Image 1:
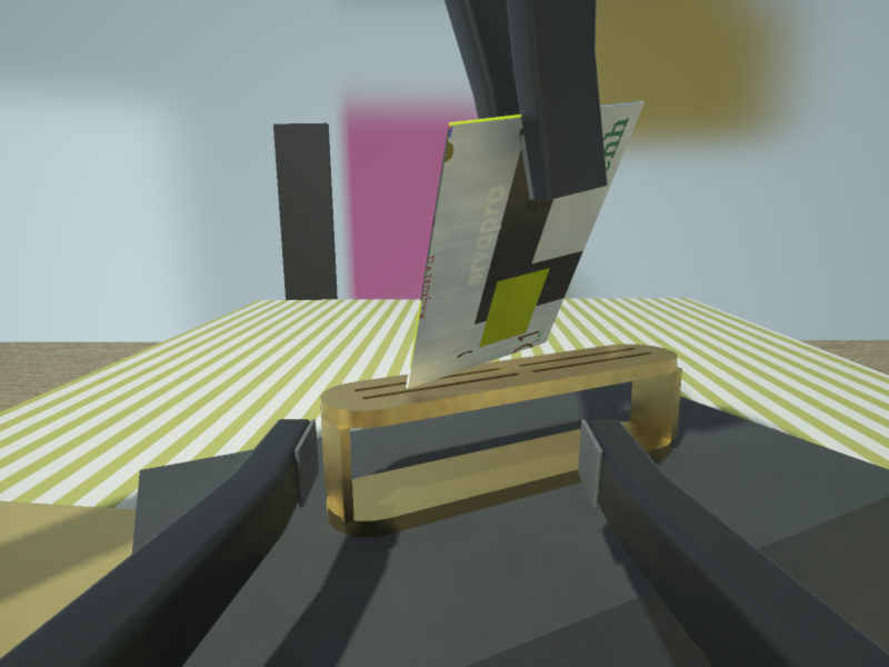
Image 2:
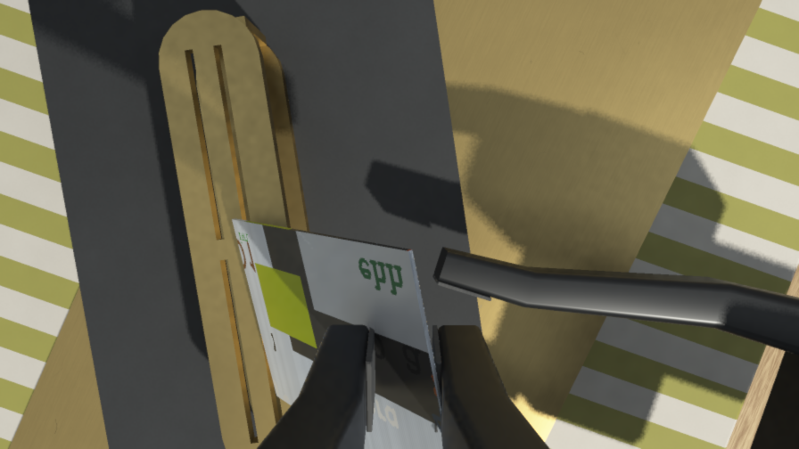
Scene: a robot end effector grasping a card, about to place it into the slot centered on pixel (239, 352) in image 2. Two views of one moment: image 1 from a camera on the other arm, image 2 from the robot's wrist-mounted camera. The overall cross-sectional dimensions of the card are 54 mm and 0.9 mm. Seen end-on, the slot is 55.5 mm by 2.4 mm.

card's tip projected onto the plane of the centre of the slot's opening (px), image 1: [480, 379]
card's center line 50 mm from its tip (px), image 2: [341, 348]
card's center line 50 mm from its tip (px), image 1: [516, 242]
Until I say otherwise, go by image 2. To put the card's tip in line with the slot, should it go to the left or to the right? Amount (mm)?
left, 6.4 mm
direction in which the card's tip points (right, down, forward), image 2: [-0.56, -0.07, 0.83]
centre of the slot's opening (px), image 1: [434, 378]
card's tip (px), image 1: [480, 363]
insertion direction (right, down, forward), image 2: [0.02, -0.06, 1.00]
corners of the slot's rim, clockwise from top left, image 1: [353, 389], [503, 367], [506, 368], [355, 391]
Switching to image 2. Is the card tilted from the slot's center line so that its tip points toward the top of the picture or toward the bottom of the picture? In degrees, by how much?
up, 1°
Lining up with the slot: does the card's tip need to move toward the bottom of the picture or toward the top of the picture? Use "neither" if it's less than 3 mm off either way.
down
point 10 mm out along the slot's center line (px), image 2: [230, 361]
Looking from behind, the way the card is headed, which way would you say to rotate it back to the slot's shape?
Clockwise.
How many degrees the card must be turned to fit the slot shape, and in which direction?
5° clockwise
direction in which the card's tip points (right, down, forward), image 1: [-0.15, 0.68, 0.71]
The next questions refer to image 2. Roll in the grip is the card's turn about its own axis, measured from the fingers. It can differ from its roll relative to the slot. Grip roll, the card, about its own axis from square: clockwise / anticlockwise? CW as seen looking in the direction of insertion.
anticlockwise
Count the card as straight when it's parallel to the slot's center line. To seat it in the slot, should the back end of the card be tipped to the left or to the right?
left
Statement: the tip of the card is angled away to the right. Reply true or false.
false
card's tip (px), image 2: [256, 309]
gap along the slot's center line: 5.5 mm
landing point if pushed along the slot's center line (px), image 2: [260, 305]
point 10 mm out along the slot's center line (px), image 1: [434, 349]
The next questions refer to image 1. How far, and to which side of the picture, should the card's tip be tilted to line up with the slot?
10° to the right
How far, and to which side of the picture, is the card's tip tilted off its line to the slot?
10° to the left
